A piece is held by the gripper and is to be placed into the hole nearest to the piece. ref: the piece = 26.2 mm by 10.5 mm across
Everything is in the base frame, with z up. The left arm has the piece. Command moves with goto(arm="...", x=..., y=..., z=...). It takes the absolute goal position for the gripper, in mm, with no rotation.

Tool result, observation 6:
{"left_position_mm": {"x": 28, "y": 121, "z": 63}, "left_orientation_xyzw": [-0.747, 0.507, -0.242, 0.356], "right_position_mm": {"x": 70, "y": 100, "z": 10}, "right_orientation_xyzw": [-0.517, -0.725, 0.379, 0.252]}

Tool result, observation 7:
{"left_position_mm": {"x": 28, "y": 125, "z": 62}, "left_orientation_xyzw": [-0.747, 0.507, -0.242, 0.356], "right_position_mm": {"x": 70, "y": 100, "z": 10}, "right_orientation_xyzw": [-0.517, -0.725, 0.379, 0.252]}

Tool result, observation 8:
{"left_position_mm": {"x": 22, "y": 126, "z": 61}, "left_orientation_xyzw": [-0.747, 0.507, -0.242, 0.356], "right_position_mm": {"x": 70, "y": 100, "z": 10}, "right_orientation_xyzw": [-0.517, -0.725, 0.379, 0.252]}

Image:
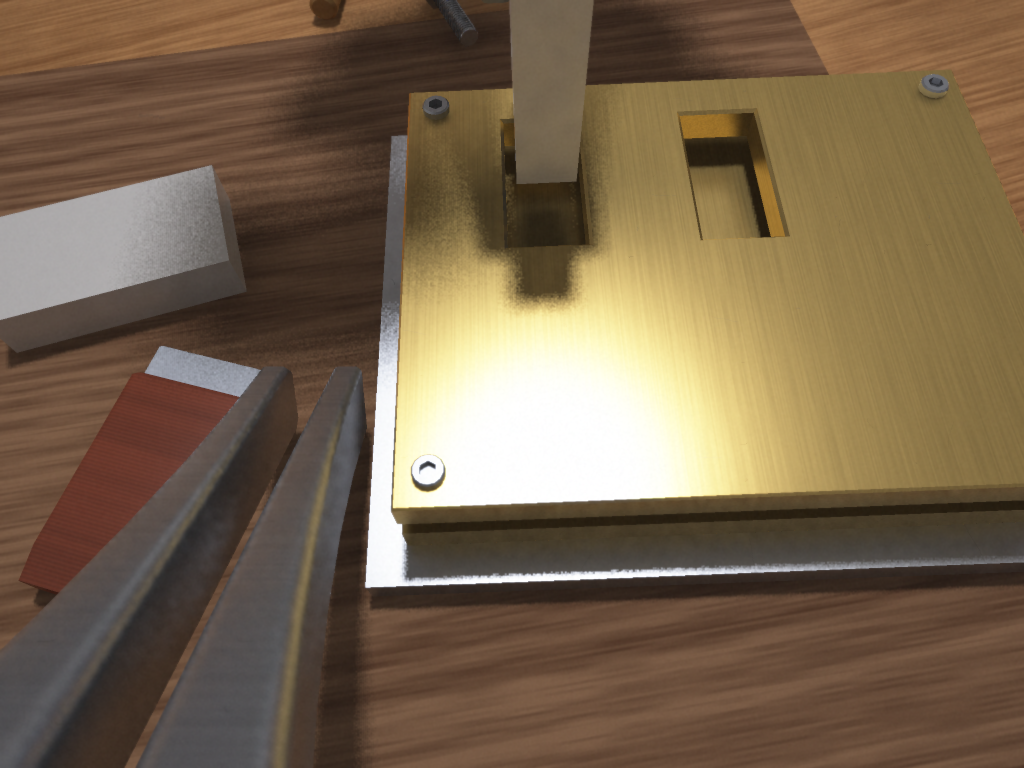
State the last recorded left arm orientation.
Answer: [-0.747, 0.507, -0.242, 0.356]
